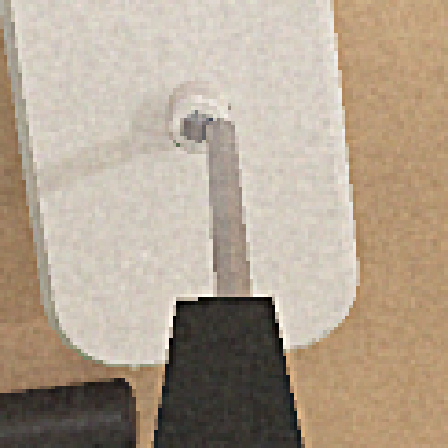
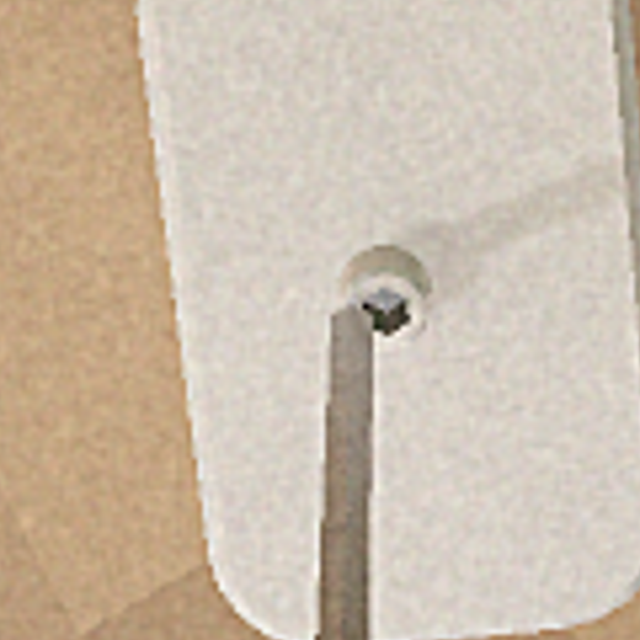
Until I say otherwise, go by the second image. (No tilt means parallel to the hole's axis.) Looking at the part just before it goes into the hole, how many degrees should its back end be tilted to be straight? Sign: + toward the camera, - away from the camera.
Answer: +4°

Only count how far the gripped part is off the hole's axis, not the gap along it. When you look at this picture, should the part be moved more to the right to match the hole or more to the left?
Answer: right
